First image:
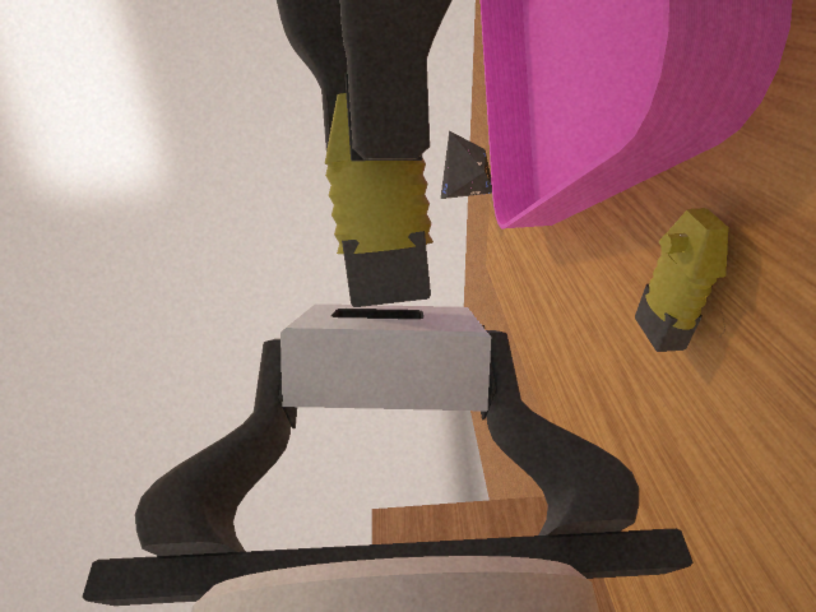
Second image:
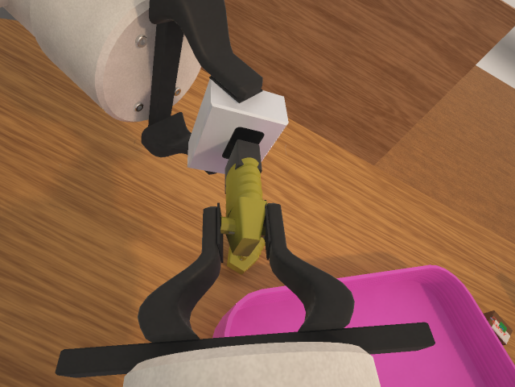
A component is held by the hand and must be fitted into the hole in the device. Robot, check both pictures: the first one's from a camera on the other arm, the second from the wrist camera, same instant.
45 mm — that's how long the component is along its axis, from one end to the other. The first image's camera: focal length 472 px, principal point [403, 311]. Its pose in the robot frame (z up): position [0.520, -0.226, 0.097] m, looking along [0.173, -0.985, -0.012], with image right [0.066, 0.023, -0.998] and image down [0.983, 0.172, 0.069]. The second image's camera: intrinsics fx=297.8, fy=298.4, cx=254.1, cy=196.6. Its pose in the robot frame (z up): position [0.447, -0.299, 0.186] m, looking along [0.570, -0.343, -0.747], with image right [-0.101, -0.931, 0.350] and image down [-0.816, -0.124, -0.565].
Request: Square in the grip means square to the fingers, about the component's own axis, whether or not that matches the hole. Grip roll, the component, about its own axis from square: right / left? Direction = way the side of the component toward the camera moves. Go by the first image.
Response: Left
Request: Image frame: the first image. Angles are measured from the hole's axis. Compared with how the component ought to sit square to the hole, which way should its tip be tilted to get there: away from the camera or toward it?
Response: Toward it
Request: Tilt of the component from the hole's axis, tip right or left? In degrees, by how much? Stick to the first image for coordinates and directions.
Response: Right, 8°
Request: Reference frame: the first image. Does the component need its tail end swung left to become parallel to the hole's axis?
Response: No
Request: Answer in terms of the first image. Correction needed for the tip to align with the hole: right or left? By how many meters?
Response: Left, 0.0030 m
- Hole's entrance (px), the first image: [378, 313]
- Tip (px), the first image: [391, 299]
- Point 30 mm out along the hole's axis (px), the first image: [379, 181]
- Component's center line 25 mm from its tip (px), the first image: [378, 189]
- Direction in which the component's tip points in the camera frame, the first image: [0.11, 0.97, 0.23]
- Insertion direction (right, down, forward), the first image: [-0.02, 0.98, 0.17]
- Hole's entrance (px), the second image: [242, 145]
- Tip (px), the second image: [241, 156]
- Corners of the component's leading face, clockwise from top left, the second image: [237, 139], [259, 144], [245, 171], [225, 167]
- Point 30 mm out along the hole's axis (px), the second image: [246, 207]
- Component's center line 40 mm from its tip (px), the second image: [245, 236]
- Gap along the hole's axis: 0.0034 m
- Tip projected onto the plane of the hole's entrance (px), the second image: [241, 150]
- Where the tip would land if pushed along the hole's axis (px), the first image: [391, 313]
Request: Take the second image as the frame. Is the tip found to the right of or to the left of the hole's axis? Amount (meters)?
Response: Left, 0.0006 m
